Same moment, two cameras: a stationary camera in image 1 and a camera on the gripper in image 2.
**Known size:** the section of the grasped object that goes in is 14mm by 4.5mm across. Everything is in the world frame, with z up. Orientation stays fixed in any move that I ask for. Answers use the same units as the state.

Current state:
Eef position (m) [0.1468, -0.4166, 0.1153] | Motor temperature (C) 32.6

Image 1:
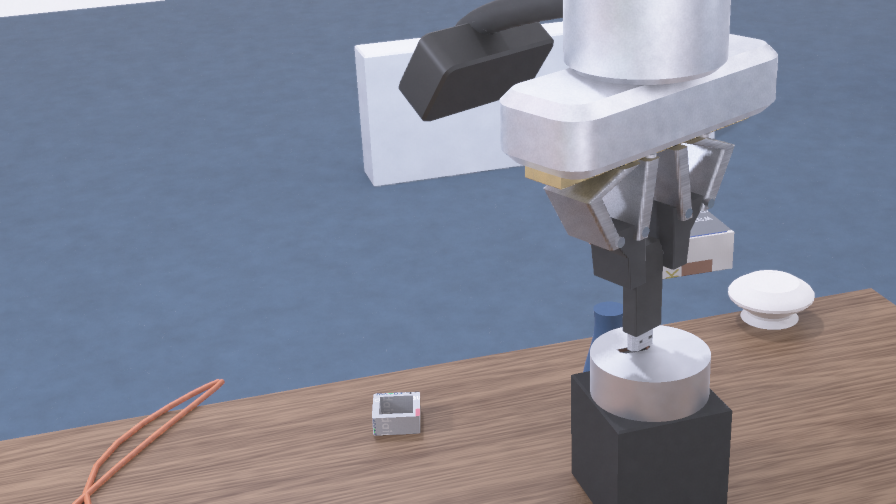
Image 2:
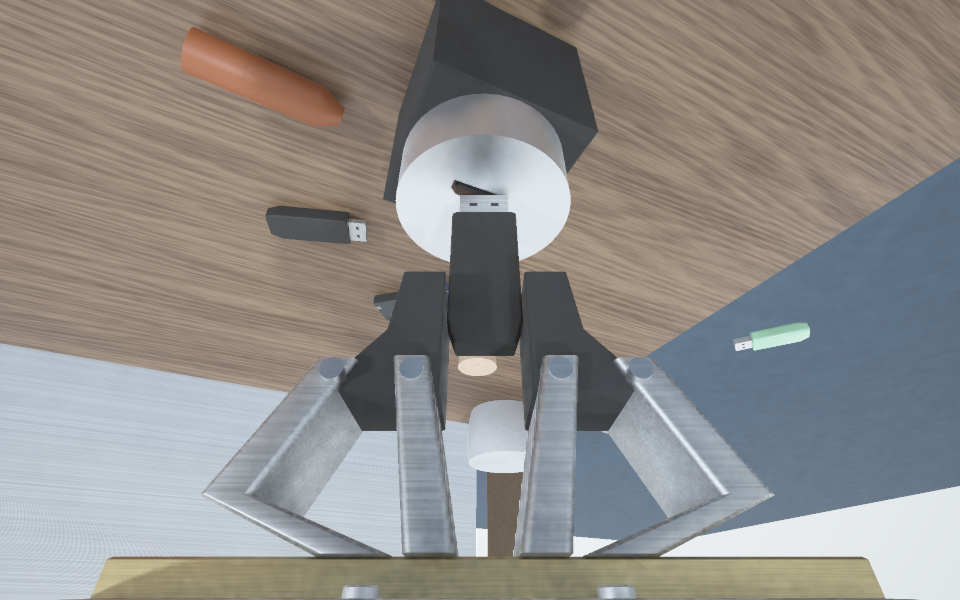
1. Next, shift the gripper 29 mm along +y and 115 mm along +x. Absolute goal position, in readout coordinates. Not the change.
[0.2618, -0.3876, 0.1153]

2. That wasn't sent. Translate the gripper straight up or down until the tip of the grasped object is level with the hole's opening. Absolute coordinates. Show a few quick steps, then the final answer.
Now at [0.1468, -0.4166, 0.1153]
Move by [0.0000, 0.0000, -0.0011]
x: 0.1468 + 0.0000 = 0.1468
y: -0.4166 + 0.0000 = -0.4166
z: 0.1153 - 0.0011 = 0.1142
So: [0.1468, -0.4166, 0.1142]
